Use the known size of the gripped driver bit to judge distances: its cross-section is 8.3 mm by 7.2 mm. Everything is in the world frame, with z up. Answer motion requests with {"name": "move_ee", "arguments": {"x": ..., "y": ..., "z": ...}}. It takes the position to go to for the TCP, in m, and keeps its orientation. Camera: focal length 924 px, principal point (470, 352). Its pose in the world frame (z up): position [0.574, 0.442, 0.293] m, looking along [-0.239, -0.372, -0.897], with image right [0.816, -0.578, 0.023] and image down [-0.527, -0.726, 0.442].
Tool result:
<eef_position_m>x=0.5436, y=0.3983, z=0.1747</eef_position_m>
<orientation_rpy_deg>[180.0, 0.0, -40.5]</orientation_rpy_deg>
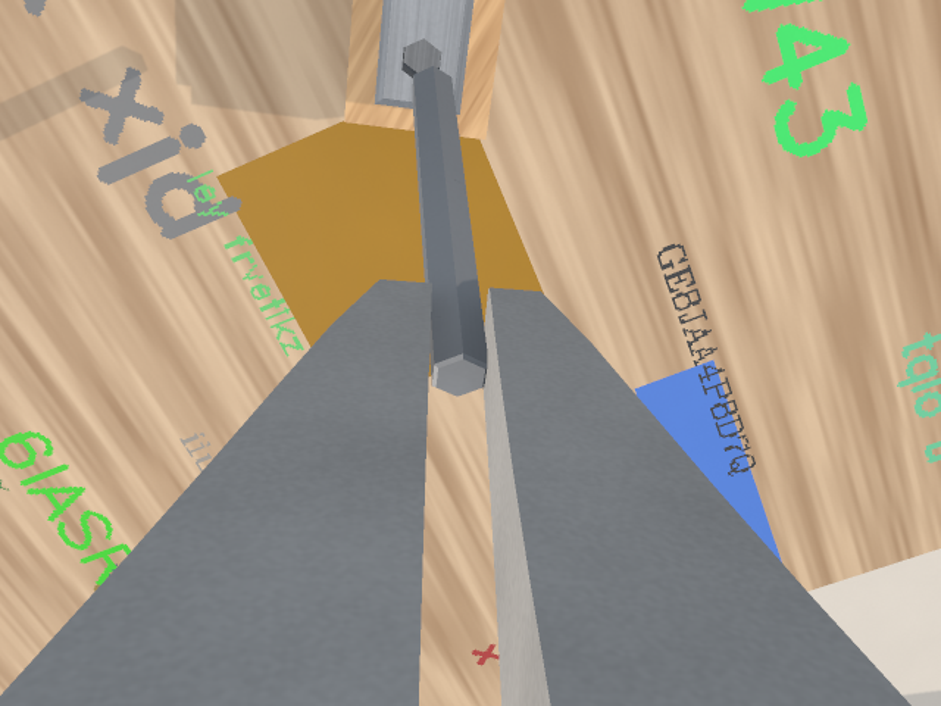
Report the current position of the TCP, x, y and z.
x=0.5436, y=0.3983, z=0.1747
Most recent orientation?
[180.0, 0.0, -40.5]
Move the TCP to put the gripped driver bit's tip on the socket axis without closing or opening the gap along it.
{"name": "move_ee", "arguments": {"x": 0.5424, "y": 0.4007, "z": 0.1747}}
